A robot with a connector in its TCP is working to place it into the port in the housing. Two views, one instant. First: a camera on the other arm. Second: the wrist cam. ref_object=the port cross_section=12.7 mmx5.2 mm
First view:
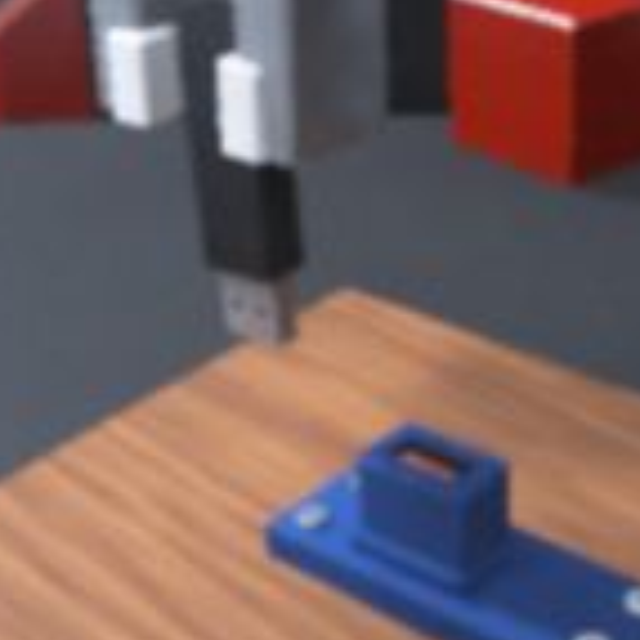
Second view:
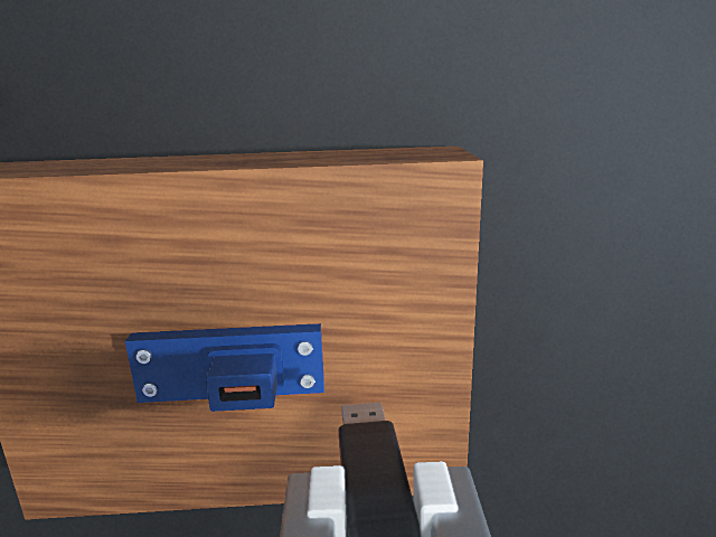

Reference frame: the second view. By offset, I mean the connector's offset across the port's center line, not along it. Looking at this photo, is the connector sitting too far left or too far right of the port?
It's sitting too far right.
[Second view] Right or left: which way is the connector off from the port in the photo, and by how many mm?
Right, 37.3 mm
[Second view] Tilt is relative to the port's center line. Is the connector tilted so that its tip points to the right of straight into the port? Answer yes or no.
no
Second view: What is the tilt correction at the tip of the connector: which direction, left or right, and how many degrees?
Right, 3°
